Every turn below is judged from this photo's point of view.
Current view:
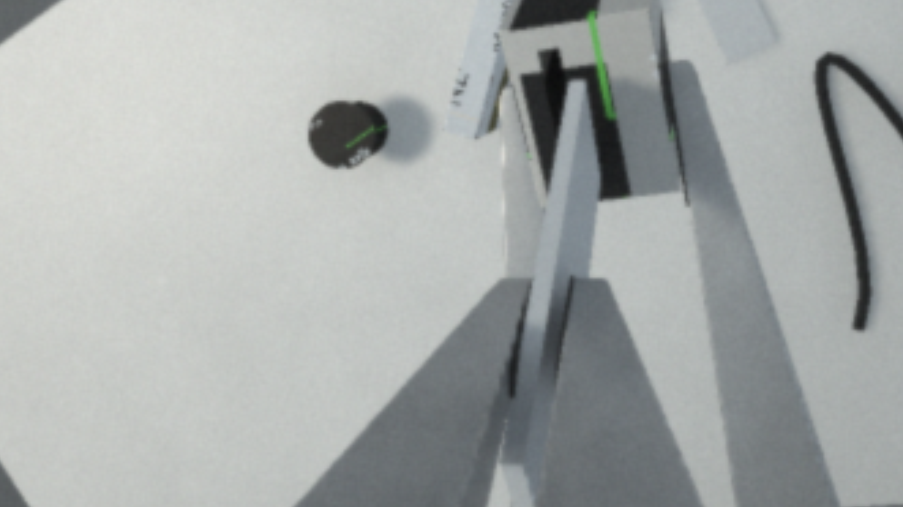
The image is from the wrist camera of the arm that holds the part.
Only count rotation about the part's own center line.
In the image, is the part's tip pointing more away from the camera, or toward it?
Away
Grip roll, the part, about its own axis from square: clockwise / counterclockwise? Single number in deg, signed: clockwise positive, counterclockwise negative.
-5
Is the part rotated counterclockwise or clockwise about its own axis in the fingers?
Counterclockwise
